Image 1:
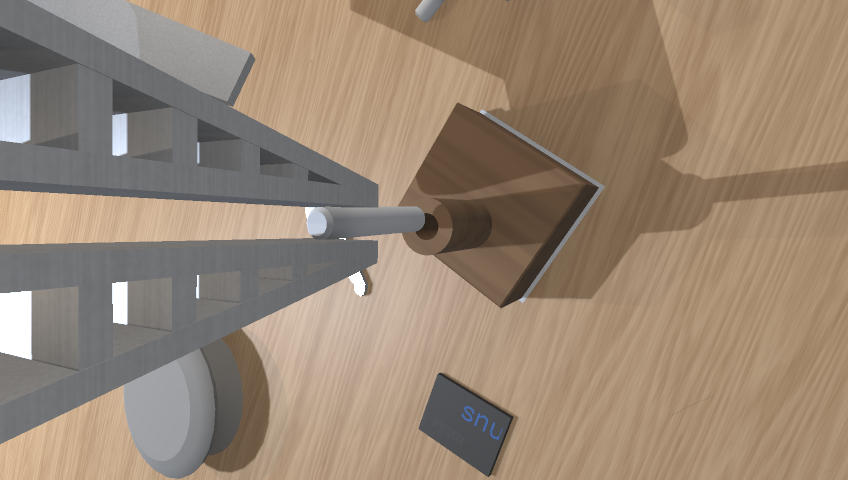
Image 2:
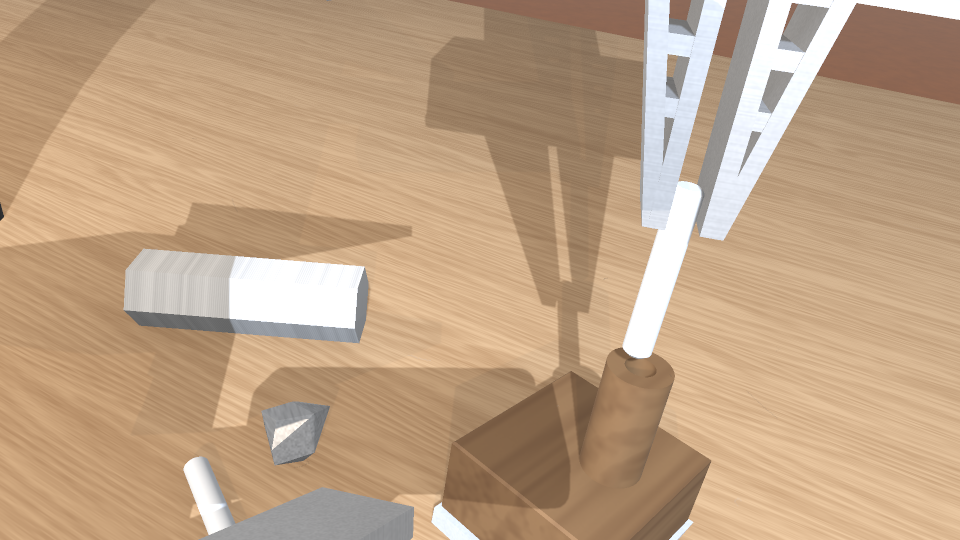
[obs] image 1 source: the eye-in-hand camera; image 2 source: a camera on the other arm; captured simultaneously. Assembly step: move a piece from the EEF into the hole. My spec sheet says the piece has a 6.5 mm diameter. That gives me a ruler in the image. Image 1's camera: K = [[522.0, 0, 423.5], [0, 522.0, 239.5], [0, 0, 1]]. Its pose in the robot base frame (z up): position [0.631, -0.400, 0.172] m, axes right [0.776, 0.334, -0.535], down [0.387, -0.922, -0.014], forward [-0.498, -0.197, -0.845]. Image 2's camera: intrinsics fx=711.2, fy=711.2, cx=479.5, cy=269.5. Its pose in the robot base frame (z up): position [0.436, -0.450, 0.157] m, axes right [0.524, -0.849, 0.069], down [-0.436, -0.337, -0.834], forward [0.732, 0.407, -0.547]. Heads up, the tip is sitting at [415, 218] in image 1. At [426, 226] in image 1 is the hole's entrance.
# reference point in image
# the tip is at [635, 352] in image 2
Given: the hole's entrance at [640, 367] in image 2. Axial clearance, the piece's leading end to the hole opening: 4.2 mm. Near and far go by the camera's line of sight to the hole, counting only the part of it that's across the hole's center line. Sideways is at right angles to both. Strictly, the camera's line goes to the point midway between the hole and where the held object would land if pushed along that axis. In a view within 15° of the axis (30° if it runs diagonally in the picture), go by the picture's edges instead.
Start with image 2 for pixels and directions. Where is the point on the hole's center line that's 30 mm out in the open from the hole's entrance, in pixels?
[677, 248]

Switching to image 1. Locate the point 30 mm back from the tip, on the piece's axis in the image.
[346, 222]

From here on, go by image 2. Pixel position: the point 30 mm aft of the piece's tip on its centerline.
[675, 230]

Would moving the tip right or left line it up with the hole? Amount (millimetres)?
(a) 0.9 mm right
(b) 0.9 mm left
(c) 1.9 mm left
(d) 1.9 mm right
d

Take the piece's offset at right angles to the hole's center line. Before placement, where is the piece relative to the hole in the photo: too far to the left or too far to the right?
It's too far to the left.

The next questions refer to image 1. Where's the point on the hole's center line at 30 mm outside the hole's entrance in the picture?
[362, 229]

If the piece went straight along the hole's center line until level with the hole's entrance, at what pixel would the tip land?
[423, 218]

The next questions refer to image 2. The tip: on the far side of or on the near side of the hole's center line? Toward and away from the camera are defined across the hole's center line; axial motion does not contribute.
Near side

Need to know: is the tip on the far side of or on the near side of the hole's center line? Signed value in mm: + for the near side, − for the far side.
+1.3

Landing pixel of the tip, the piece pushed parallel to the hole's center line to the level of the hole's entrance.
[631, 367]

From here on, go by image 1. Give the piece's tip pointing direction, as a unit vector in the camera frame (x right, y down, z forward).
[0.46, -0.06, 0.88]

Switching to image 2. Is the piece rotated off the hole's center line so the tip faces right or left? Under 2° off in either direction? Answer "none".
none
